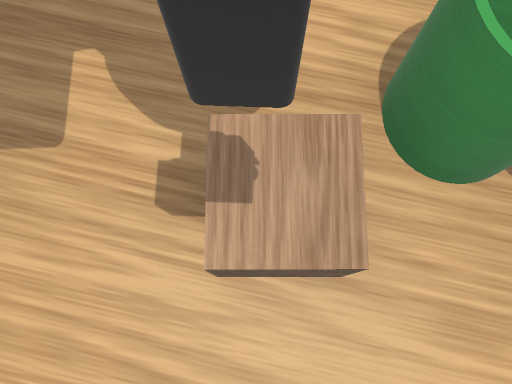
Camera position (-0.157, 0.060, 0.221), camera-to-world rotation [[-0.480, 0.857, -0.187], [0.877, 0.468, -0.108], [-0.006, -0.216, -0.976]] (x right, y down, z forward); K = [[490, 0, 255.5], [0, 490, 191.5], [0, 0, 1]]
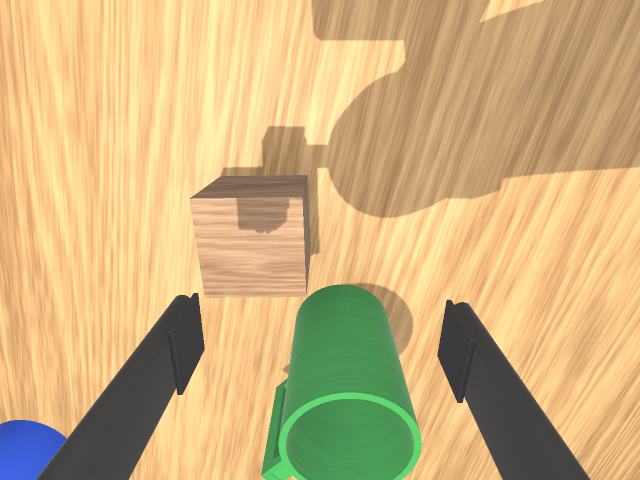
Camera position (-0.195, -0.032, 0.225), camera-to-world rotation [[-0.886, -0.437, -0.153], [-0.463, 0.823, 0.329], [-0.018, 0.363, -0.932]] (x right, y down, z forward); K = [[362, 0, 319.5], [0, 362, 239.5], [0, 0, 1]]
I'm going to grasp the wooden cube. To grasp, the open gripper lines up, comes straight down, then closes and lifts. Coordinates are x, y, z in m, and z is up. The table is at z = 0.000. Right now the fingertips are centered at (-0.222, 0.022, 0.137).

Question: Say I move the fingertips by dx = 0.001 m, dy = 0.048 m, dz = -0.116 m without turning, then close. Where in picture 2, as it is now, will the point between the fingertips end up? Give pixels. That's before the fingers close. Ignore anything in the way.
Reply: (287, 274)

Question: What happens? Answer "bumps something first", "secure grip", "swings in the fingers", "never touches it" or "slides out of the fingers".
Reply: bumps something first
